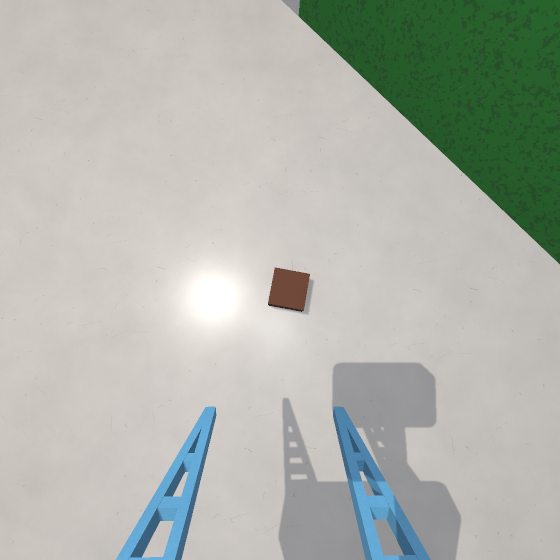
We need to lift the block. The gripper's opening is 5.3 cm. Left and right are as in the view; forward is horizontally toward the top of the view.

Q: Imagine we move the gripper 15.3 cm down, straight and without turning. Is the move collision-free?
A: No.
